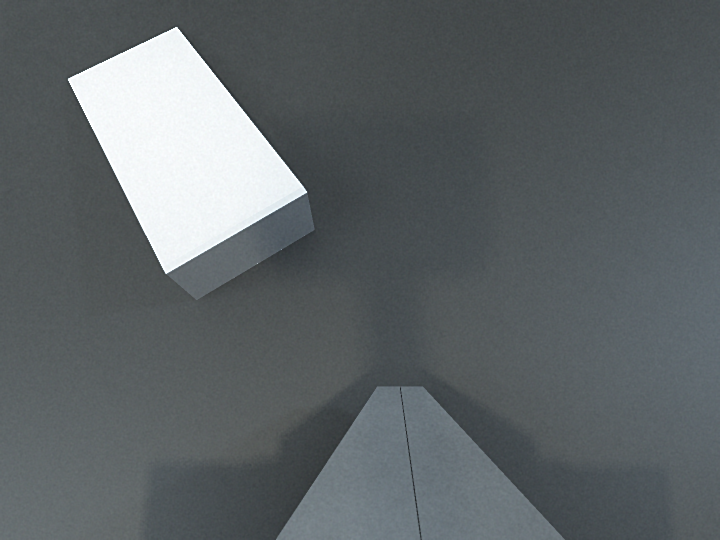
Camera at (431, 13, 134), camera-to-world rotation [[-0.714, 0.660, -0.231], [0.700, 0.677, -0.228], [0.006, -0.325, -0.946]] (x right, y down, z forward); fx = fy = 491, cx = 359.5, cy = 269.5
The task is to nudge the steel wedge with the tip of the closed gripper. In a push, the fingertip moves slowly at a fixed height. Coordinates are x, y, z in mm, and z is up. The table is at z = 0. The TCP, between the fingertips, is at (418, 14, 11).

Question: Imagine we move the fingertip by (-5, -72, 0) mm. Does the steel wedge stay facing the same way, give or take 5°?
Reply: Yes.

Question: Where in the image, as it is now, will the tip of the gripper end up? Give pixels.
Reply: (225, 200)

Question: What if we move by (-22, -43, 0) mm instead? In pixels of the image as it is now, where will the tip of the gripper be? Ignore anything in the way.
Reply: (342, 229)
